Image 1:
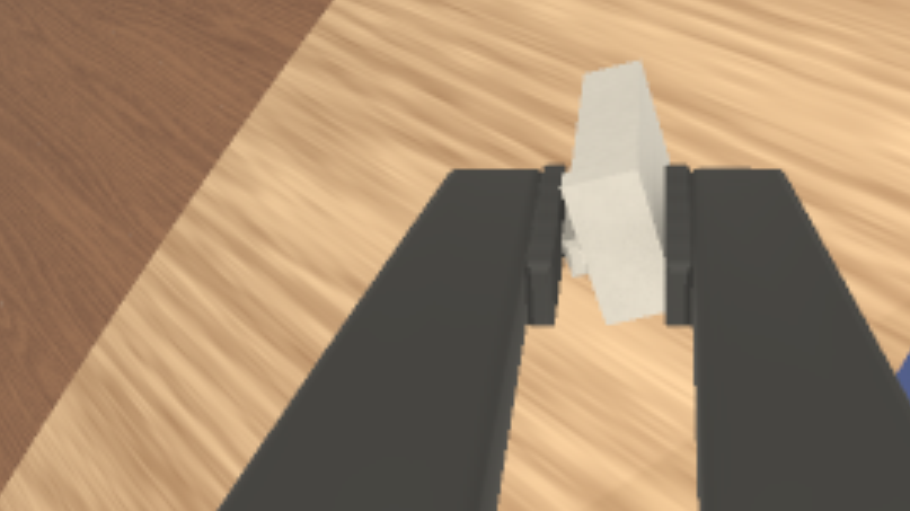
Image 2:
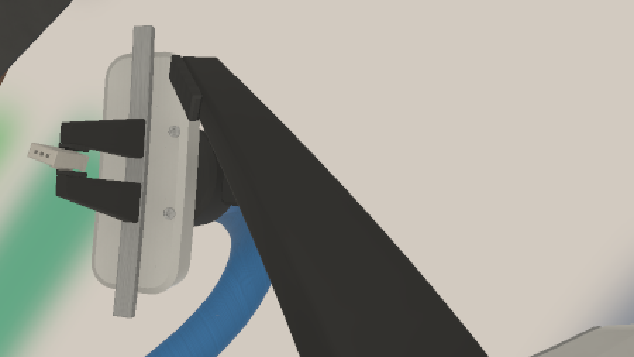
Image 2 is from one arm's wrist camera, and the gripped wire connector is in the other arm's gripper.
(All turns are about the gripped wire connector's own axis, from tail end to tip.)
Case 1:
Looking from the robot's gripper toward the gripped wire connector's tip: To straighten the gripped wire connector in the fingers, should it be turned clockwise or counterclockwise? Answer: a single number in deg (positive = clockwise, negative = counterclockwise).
15
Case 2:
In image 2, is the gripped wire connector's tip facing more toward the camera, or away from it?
Toward
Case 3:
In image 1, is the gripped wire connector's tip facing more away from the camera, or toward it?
Away
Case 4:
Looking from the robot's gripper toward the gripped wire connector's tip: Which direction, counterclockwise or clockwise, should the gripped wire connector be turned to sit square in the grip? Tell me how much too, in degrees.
Clockwise, 15°
